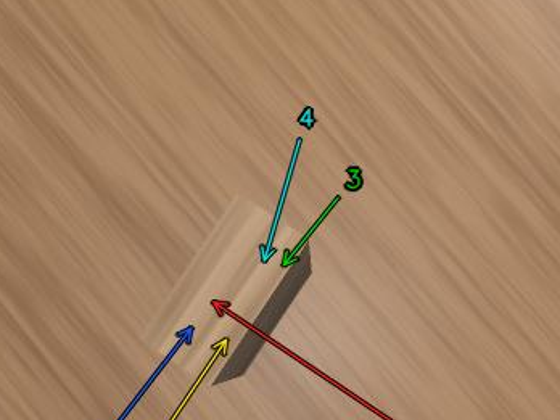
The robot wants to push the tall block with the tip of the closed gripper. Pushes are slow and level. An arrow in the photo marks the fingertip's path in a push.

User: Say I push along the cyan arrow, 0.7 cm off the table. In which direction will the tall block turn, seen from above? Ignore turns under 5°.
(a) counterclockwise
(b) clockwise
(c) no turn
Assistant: c

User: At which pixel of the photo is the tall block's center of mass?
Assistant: (241, 299)

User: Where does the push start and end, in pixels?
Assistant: From (299, 139) to (264, 260)
